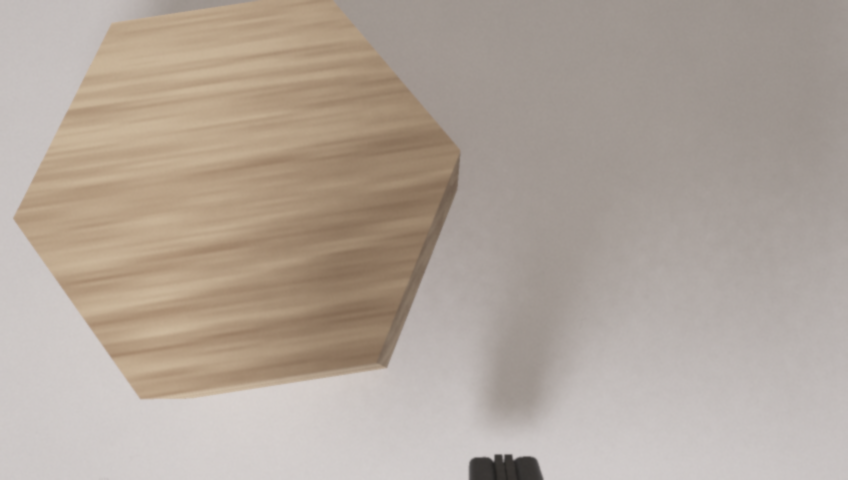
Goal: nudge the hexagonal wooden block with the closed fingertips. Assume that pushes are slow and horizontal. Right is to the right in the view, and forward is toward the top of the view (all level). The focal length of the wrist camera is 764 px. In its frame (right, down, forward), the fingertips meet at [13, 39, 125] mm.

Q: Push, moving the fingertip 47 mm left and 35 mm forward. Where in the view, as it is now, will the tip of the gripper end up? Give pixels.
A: [226, 266]

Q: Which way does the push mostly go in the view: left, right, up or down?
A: left

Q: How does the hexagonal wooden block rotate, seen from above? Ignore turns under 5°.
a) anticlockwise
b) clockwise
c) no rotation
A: b
